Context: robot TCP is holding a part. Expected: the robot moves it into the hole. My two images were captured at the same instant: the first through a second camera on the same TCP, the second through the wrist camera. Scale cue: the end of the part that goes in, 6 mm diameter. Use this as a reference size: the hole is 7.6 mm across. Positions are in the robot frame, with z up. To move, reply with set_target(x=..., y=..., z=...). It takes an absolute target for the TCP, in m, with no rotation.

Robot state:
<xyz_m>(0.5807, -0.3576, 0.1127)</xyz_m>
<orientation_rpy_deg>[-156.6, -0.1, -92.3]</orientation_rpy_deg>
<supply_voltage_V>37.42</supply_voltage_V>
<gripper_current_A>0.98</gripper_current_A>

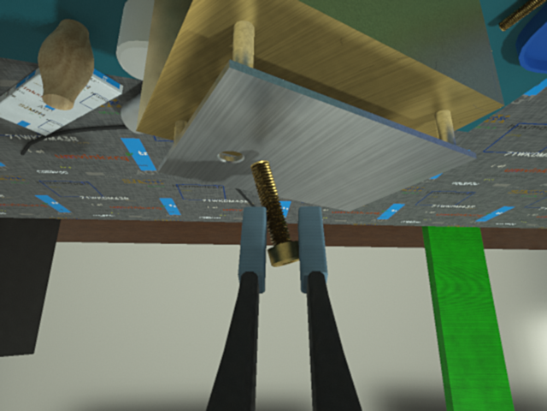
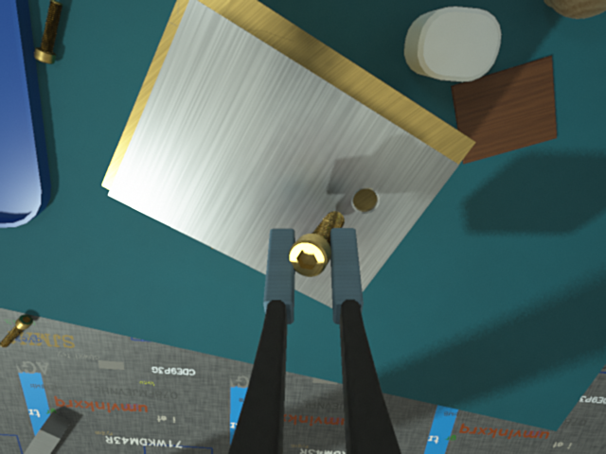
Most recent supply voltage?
37.42 V

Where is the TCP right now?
(0.5807, -0.3576, 0.1127)
